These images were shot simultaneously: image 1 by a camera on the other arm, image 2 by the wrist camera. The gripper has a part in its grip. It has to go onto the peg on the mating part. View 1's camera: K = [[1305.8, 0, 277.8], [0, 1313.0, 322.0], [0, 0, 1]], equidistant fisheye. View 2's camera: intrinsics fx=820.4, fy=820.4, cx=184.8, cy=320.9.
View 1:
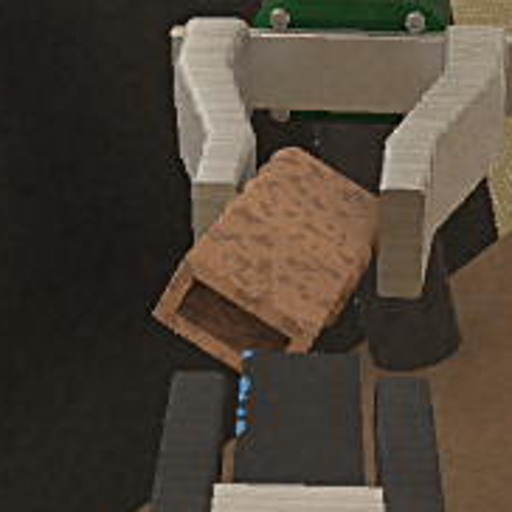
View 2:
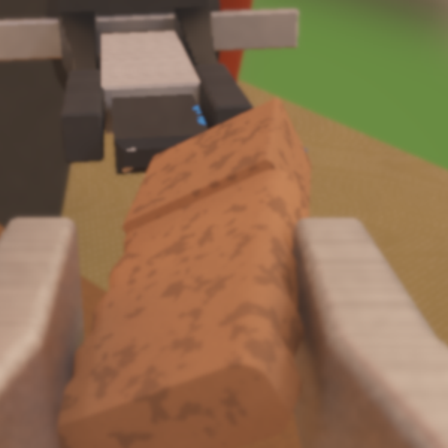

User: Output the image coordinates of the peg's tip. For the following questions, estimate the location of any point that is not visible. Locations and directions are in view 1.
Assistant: (301, 365)

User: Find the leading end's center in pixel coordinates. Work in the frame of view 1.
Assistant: (232, 325)

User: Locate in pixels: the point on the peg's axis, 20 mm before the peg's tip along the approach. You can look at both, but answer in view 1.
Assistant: (302, 298)

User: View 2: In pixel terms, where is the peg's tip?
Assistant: (163, 157)

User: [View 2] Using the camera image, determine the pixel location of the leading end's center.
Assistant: (231, 161)

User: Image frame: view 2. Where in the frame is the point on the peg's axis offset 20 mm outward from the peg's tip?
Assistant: (172, 195)

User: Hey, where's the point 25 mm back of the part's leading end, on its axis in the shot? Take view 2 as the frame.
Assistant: (213, 233)

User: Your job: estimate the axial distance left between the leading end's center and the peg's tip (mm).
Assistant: 8.7

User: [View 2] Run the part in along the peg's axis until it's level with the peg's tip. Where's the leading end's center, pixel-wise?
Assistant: (224, 147)

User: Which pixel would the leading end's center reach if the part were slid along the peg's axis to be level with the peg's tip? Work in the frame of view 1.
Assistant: (229, 356)

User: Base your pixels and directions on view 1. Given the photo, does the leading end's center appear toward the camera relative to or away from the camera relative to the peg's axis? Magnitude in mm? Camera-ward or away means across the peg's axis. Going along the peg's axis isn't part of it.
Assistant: 0.7 mm toward

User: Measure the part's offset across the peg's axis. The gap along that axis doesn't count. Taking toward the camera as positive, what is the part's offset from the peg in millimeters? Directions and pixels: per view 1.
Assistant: 0.7 mm

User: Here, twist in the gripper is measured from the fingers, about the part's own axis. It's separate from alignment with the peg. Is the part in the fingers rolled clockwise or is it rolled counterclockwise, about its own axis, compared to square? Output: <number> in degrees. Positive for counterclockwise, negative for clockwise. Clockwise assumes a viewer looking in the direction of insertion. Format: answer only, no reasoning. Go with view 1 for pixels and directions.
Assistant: 29

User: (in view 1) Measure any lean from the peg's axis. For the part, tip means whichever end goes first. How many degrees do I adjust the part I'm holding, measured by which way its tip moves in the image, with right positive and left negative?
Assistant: 14°

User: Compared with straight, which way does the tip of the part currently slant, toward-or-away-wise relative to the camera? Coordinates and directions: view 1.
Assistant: Toward the camera

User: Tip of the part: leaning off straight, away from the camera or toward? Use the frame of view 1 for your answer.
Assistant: Toward

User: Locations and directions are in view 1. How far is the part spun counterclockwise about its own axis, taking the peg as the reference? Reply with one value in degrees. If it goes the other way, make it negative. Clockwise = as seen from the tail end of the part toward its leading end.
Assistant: 27

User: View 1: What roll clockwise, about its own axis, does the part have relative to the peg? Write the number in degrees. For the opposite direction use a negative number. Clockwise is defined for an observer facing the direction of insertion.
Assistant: -27
